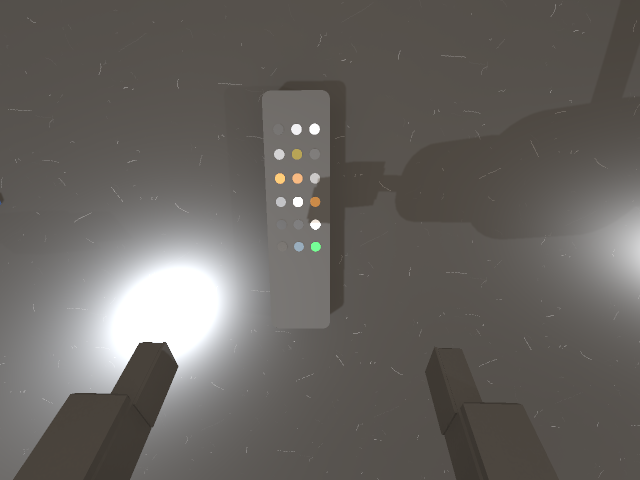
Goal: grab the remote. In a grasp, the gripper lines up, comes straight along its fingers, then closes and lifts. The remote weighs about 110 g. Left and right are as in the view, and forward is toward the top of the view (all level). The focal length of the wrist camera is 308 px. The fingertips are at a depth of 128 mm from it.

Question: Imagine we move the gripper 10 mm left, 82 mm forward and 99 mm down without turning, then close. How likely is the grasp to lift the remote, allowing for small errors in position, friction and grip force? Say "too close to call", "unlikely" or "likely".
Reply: too close to call
